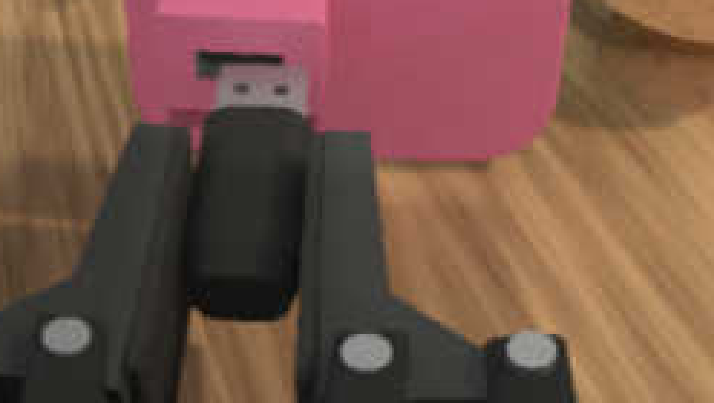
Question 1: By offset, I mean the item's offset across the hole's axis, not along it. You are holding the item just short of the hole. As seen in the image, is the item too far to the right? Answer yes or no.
Yes
